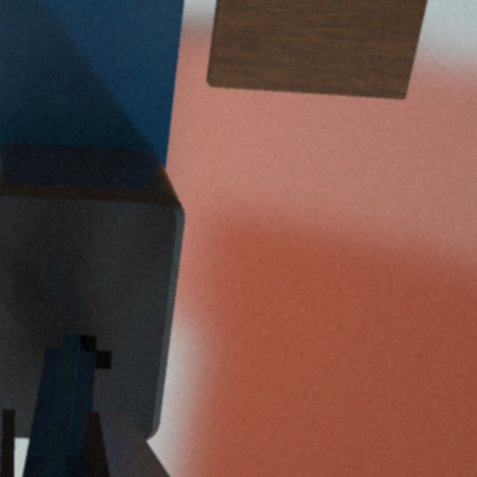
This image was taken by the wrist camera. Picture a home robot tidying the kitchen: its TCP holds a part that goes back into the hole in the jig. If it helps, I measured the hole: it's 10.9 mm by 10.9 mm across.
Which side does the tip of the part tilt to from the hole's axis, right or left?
Right

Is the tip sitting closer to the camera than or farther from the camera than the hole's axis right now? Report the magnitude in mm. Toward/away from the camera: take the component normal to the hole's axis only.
3 mm closer

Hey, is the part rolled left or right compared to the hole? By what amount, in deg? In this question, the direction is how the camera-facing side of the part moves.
0°

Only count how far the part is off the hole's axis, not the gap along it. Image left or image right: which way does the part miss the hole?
Image left

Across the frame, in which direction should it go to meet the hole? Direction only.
right

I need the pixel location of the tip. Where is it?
(70, 354)

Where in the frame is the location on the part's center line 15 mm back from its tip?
(64, 406)

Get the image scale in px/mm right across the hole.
5.1

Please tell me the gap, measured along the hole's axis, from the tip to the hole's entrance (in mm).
2

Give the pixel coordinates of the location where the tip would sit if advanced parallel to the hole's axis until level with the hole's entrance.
(70, 347)
